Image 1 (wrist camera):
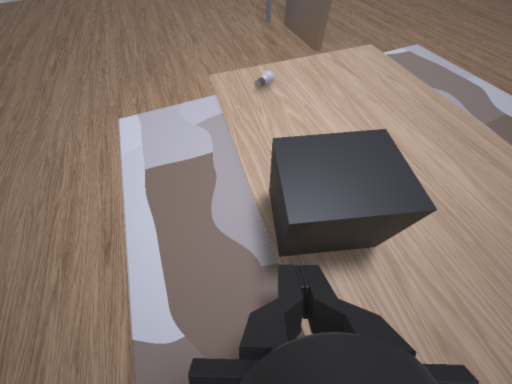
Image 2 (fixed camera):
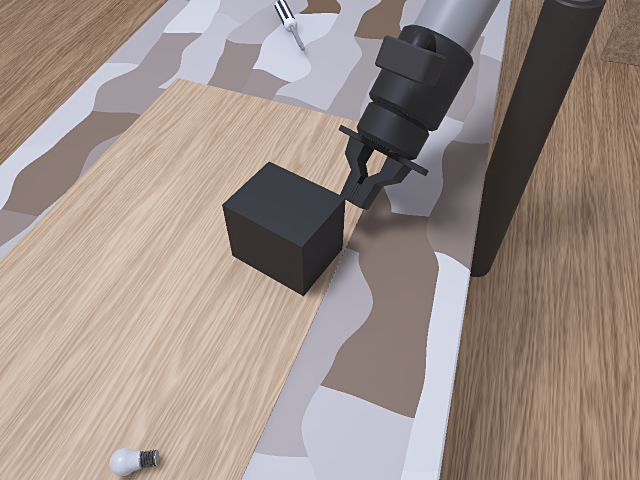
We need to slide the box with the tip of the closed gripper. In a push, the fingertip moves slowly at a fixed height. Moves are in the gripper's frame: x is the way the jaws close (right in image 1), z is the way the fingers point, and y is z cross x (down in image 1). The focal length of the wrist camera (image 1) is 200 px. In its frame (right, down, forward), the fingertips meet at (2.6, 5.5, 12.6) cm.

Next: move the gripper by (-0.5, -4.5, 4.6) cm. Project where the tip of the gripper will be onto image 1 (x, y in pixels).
(283, 193)

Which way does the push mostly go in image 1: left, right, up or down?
up

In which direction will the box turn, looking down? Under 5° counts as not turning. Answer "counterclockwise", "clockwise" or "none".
clockwise
